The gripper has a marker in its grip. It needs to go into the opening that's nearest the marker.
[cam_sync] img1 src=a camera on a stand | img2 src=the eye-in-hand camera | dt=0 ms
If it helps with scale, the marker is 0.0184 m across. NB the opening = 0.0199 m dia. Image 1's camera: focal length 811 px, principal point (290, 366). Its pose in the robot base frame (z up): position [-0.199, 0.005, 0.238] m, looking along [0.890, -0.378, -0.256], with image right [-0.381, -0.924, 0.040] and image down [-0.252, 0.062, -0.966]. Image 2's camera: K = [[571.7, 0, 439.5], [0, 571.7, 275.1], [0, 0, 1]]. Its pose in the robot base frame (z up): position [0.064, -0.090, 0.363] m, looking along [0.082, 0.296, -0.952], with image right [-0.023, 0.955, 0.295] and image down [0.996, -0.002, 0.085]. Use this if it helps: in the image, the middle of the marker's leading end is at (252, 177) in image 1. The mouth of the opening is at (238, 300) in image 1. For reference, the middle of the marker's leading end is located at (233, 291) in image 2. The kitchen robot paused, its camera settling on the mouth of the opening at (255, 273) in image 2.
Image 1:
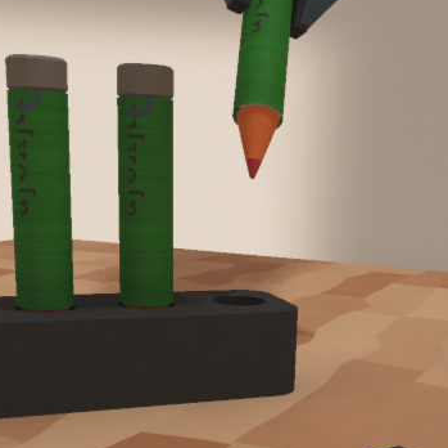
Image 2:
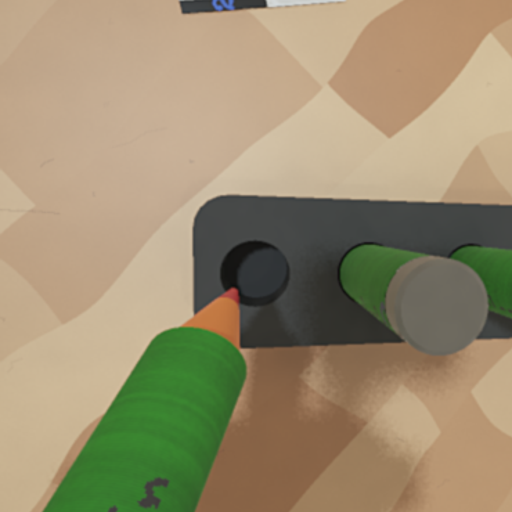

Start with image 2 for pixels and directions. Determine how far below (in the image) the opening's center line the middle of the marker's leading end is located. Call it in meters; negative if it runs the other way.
0.000
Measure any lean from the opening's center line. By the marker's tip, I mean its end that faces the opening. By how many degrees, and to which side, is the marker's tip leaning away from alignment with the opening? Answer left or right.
14 degrees, right
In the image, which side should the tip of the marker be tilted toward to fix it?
Left
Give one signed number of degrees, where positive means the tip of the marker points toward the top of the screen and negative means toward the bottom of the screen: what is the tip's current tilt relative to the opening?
28
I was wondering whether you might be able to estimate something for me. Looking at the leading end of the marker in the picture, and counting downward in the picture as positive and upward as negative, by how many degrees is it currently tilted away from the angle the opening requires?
-28°
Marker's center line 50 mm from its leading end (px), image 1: (263, 58)
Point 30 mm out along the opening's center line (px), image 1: (240, 217)
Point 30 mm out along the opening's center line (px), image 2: (254, 283)
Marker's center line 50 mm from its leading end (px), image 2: (138, 481)
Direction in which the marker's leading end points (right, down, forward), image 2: [-0.02, -0.54, 0.84]
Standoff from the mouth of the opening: 0.044 m
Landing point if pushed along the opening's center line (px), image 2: (241, 275)
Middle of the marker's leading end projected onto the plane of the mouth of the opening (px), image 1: (248, 300)
